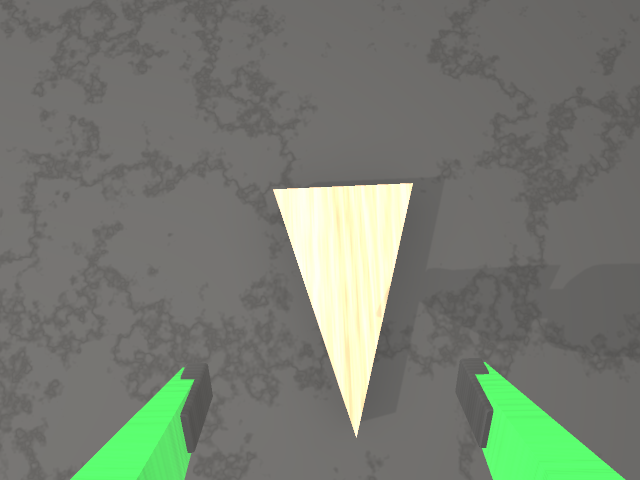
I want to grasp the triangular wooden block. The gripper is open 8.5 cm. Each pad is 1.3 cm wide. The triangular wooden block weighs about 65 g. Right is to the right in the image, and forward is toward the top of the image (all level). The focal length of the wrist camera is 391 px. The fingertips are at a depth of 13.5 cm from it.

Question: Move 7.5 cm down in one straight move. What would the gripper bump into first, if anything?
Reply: Nothing

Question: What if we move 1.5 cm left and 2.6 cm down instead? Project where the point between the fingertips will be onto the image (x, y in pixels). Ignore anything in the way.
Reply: (294, 363)

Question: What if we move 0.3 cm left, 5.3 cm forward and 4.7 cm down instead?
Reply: (323, 242)

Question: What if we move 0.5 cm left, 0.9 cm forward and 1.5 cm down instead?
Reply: (320, 344)

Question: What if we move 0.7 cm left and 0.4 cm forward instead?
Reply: (312, 365)
